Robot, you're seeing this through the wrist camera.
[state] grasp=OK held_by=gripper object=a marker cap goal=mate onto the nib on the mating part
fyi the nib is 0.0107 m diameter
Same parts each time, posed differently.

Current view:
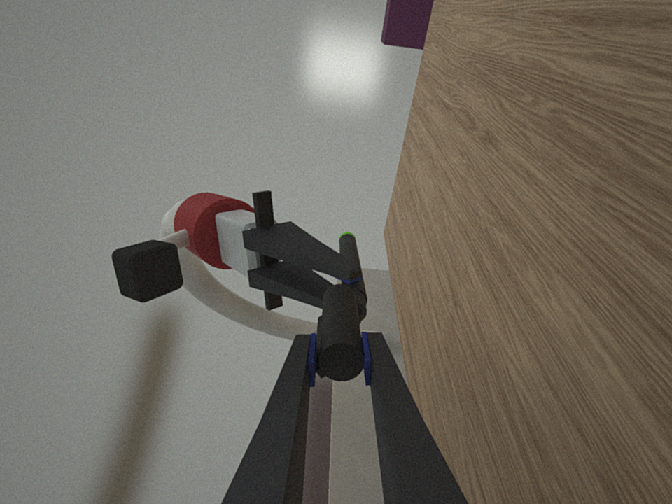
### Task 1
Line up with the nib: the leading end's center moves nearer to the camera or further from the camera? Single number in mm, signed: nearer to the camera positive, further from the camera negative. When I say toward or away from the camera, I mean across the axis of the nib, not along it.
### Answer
-12.2
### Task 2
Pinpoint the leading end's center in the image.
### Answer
(339, 298)
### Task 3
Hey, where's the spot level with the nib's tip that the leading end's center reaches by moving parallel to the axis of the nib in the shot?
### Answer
(339, 297)

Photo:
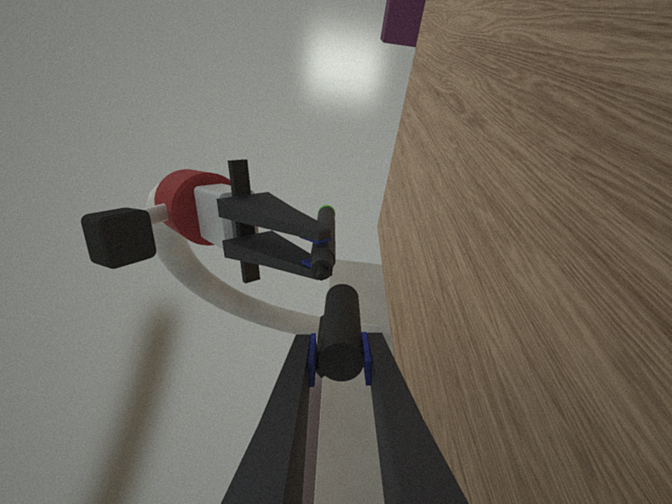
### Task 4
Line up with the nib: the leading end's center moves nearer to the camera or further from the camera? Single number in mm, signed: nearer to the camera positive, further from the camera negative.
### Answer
8.2
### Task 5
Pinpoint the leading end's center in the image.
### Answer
(342, 298)
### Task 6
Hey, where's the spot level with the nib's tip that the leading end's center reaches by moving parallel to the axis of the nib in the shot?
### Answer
(342, 295)

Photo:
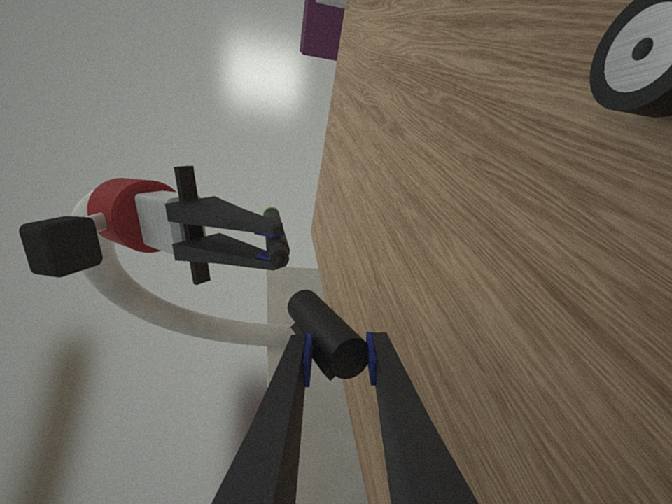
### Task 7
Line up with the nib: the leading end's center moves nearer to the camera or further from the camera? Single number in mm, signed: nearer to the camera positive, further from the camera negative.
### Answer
9.3
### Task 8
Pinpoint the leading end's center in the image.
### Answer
(303, 305)
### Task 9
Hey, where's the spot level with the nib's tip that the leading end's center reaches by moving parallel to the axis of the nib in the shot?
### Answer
(296, 278)

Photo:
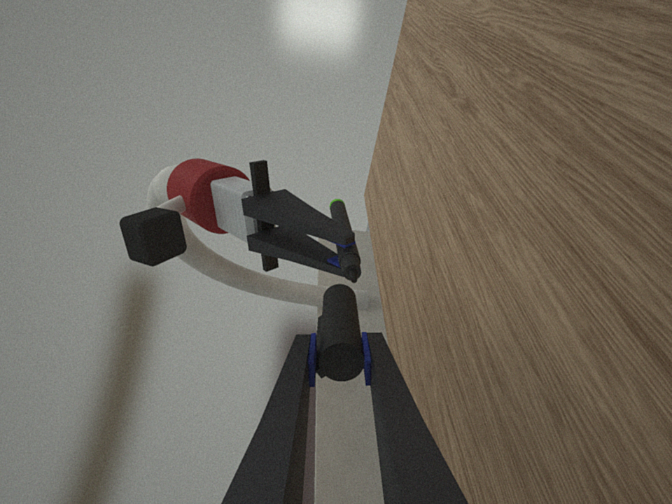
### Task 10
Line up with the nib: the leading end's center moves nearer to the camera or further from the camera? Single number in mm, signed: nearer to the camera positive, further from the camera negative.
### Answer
-10.4
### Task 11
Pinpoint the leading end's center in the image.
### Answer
(339, 298)
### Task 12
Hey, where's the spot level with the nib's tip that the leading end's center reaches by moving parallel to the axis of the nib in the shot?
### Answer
(334, 265)

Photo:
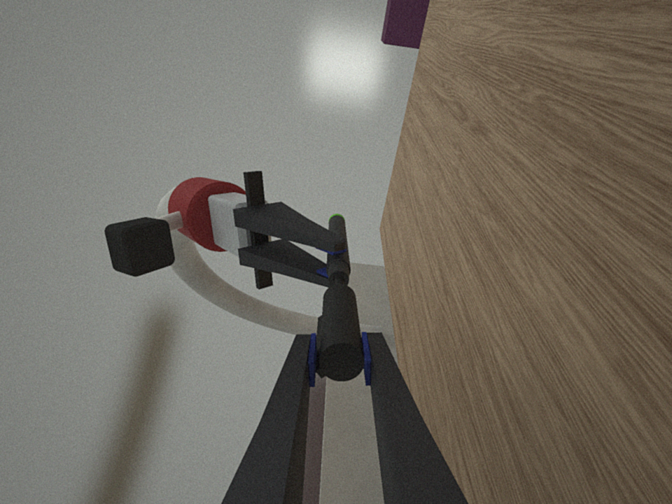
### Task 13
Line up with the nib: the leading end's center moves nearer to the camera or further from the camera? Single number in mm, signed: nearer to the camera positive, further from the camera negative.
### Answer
0.0
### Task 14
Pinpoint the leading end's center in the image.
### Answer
(339, 298)
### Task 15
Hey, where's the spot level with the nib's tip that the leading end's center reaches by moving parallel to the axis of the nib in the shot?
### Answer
(339, 287)

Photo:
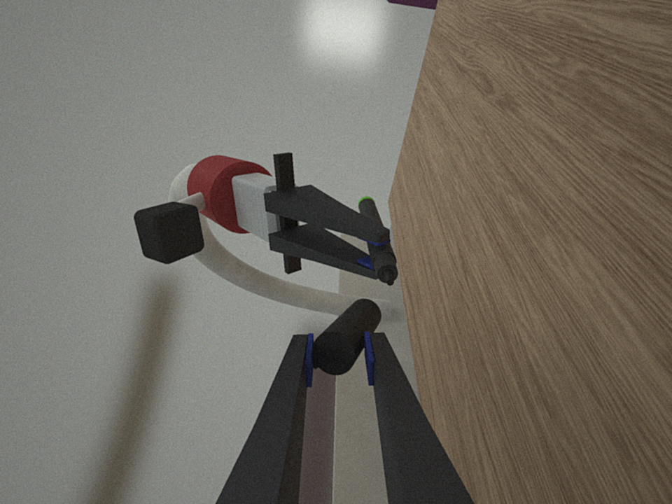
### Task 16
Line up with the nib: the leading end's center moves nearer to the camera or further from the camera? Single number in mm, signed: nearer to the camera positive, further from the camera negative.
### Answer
6.2
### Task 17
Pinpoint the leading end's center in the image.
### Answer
(365, 314)
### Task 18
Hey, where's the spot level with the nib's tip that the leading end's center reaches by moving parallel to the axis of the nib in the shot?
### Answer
(363, 300)

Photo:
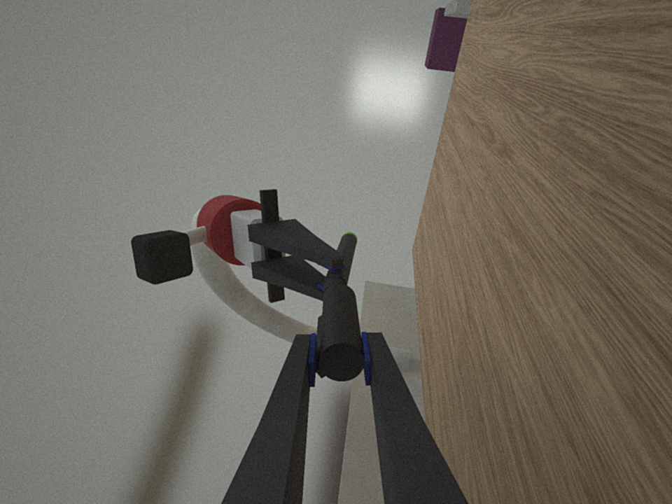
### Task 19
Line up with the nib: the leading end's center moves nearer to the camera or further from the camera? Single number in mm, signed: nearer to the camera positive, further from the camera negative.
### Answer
-8.3
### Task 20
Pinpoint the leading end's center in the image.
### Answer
(339, 298)
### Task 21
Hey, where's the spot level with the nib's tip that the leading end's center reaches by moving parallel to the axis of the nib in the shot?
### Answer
(342, 288)

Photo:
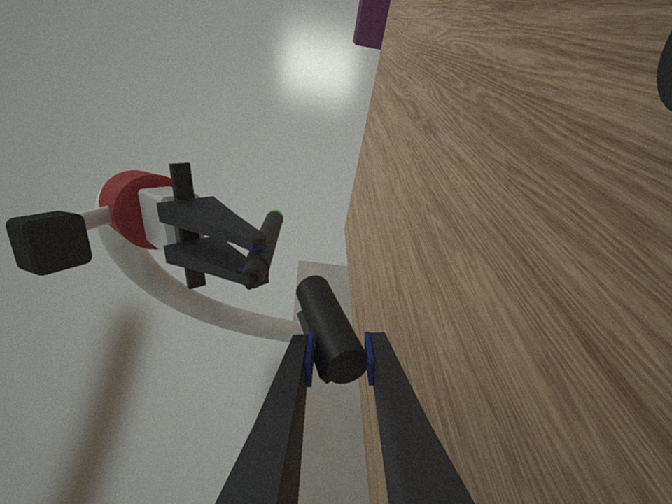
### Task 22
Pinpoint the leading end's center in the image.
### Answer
(312, 289)
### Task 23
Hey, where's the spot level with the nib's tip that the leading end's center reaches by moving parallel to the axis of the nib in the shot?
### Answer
(312, 285)
